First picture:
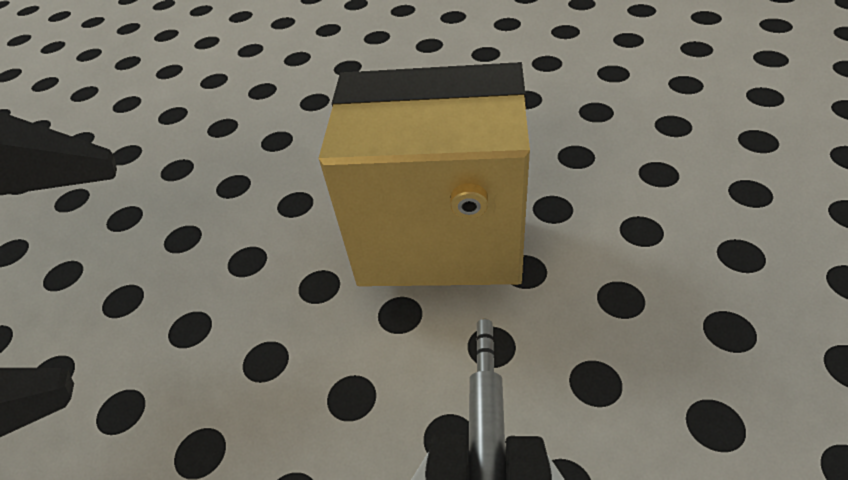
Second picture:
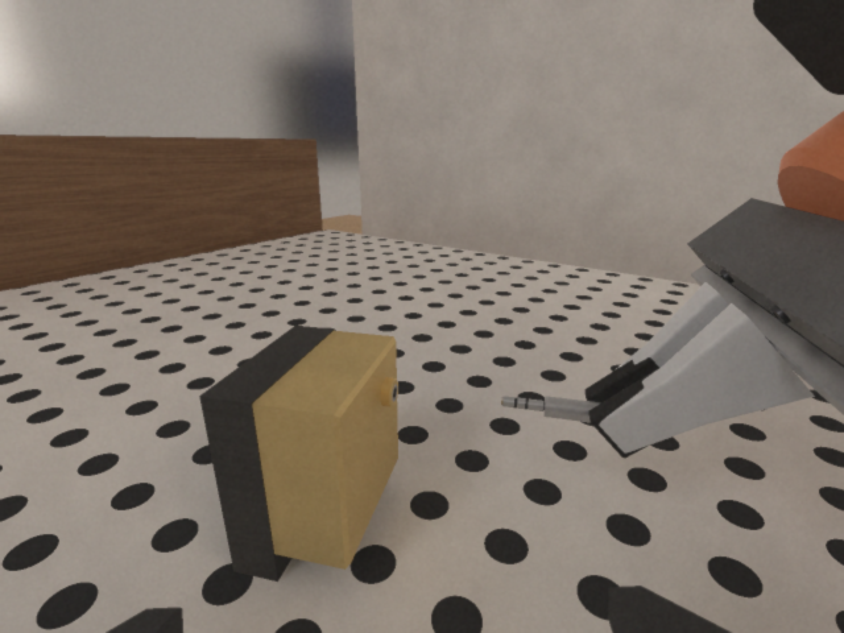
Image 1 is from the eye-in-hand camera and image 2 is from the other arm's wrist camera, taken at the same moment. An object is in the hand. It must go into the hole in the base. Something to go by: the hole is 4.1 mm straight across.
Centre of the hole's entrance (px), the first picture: (469, 206)
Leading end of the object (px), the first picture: (484, 321)
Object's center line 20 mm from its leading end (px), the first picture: (486, 406)
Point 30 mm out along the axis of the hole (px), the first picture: (469, 298)
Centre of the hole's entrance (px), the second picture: (394, 392)
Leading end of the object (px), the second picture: (501, 400)
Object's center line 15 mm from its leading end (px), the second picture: (547, 406)
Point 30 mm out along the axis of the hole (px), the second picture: (481, 403)
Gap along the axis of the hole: 36.3 mm
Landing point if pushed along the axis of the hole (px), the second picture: (397, 388)
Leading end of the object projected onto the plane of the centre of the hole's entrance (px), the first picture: (482, 206)

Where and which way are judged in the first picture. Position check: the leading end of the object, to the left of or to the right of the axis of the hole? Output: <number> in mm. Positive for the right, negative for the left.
3.4

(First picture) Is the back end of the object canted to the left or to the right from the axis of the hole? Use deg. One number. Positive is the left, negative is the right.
0
